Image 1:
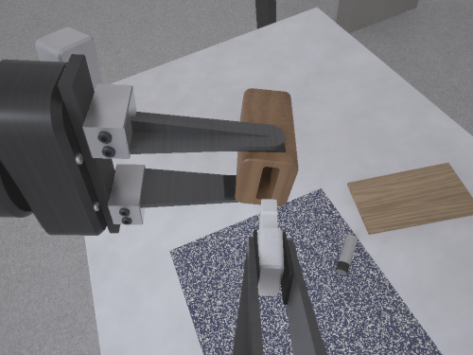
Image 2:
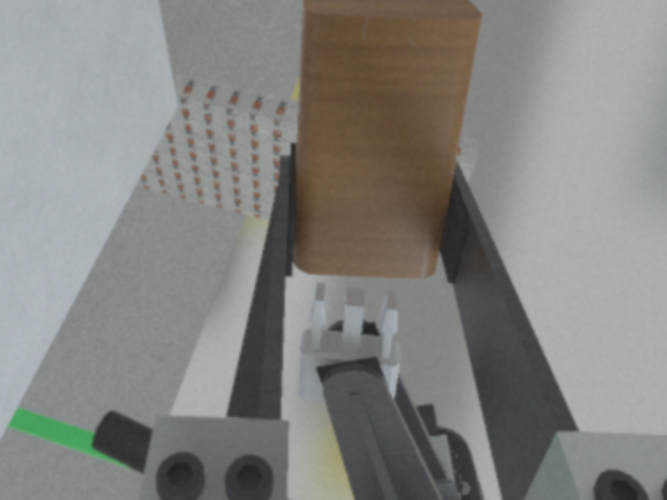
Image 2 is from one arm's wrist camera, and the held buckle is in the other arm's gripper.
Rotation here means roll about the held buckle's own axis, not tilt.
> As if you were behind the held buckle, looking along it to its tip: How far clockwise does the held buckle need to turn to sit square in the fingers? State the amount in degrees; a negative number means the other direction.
3

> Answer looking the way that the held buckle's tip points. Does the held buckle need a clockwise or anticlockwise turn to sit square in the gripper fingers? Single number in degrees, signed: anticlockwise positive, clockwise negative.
-3

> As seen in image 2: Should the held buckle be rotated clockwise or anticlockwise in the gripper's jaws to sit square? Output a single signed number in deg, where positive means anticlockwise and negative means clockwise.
3

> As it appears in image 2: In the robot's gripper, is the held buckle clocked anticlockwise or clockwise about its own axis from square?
clockwise
